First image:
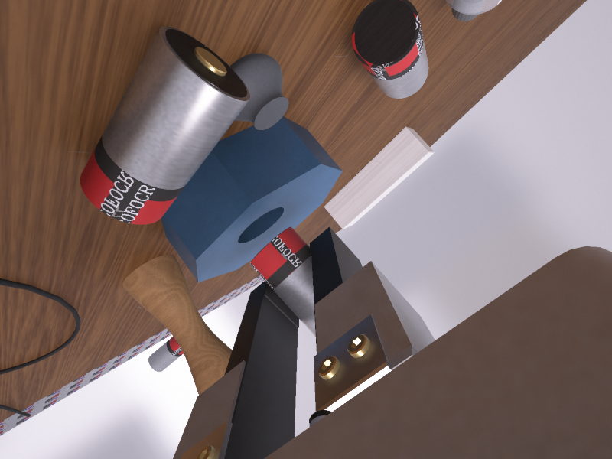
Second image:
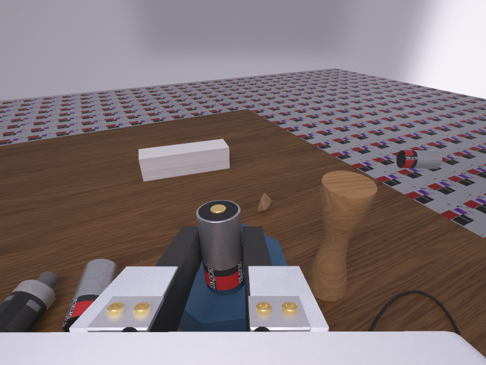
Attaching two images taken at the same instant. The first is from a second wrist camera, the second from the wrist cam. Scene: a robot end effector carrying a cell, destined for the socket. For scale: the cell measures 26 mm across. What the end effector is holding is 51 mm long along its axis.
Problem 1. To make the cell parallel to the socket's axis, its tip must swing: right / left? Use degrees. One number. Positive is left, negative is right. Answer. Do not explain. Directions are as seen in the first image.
-4.6
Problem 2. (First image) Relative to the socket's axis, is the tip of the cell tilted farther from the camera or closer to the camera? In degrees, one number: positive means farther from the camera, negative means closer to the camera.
-5.7
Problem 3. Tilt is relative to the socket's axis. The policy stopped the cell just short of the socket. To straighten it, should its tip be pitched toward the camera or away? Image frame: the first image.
Its tip should be pitched away from the camera.
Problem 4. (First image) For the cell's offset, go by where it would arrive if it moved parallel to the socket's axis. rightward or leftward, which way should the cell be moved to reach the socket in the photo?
rightward
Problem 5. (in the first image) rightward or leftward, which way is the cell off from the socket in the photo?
leftward
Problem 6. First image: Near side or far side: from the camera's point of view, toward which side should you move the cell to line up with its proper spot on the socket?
Far side
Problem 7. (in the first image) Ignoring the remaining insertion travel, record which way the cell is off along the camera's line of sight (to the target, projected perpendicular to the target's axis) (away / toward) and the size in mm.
Toward, 7.3 mm
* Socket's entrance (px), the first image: [261, 225]
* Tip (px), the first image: [270, 244]
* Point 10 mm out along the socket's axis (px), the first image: [273, 241]
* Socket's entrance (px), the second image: [225, 278]
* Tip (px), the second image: [224, 275]
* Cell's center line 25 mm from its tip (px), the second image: [221, 244]
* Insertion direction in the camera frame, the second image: [0.00, 0.85, 0.53]
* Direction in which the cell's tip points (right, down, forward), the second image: [0.05, 0.91, 0.42]
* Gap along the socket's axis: 12.1 mm
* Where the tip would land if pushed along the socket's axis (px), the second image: [225, 287]
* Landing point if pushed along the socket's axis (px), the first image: [255, 225]
